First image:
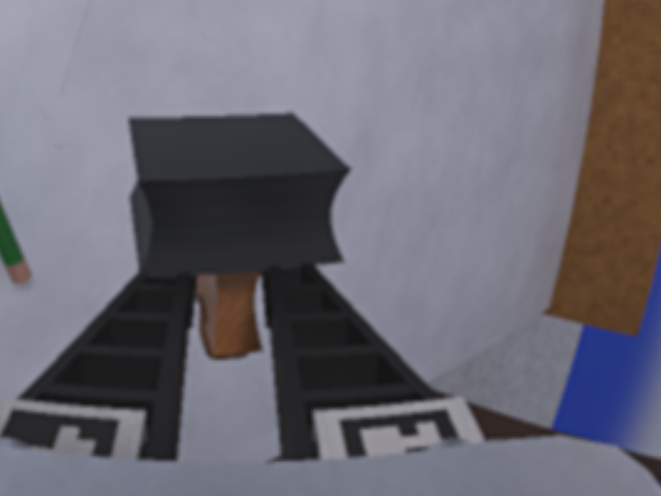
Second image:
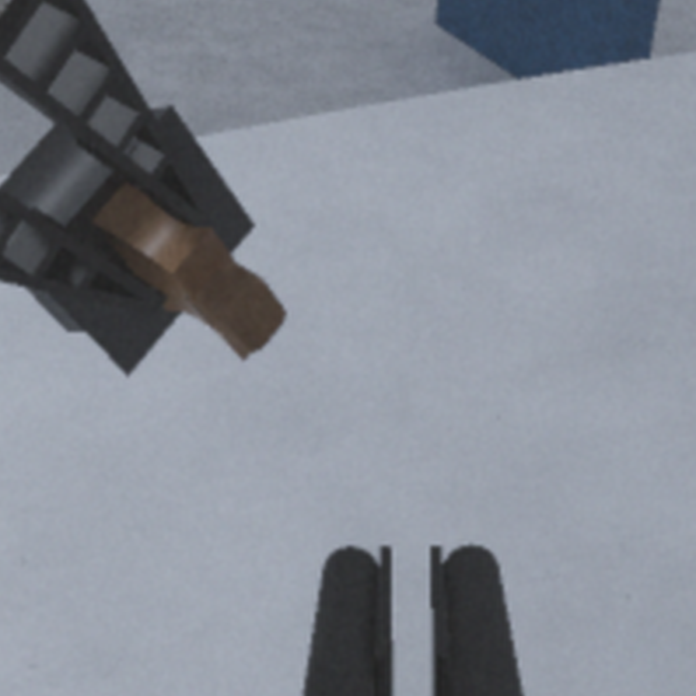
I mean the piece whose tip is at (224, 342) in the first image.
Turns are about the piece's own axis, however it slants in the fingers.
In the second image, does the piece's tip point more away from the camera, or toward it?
Toward

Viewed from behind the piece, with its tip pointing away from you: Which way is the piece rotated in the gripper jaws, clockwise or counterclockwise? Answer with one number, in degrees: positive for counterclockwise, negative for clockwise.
10
